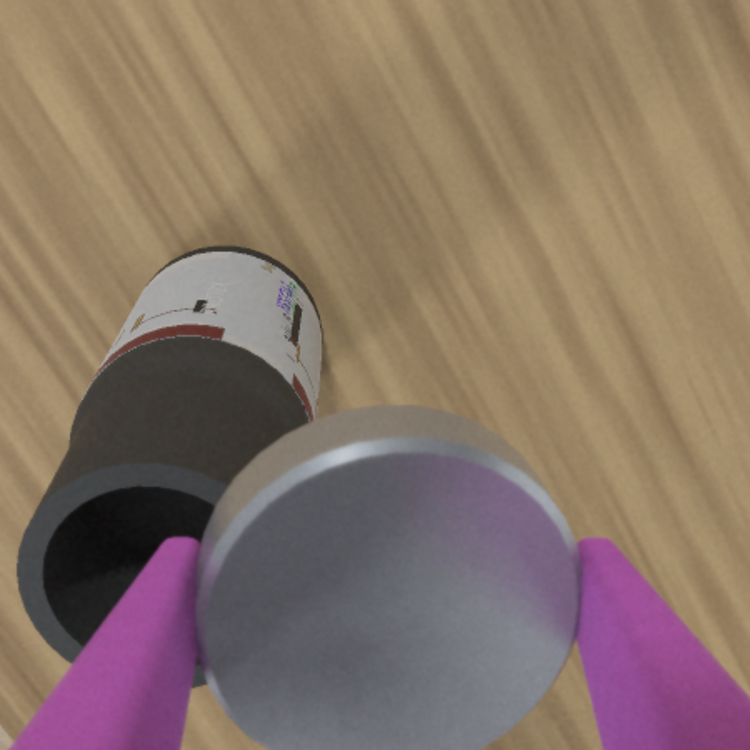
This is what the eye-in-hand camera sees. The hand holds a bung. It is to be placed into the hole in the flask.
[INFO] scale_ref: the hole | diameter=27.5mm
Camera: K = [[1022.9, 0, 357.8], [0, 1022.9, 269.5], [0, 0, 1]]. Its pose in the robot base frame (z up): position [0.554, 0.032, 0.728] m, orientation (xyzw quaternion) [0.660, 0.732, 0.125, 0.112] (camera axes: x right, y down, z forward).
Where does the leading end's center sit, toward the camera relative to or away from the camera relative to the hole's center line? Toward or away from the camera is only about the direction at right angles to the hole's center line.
toward

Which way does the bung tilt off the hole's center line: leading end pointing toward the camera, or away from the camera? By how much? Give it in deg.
4° away

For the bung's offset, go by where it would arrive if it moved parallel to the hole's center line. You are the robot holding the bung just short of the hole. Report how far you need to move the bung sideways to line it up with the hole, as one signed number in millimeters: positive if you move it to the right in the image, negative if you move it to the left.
-23.3 mm

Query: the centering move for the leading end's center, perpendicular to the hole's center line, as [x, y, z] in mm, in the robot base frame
[16.7, -24.5, 0.0]

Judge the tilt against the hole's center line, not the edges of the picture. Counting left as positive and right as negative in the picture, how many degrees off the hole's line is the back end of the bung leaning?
-7°

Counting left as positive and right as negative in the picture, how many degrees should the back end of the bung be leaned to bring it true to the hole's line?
7°

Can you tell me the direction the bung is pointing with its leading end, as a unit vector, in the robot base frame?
[0.06, -0.12, -0.99]

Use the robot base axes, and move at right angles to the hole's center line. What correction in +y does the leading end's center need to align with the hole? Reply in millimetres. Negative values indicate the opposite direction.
-24.5
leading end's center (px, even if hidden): (362, 495)
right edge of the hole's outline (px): (261, 597)
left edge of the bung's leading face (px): (272, 486)
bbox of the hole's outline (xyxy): [43, 486, 262, 671]
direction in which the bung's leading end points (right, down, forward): [-0.13, -0.29, 0.95]
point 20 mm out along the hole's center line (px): (117, 698)
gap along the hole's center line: 2.7 mm
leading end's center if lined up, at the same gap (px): (148, 595)
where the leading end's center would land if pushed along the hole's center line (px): (361, 482)
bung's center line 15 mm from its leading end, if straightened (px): (362, 573)
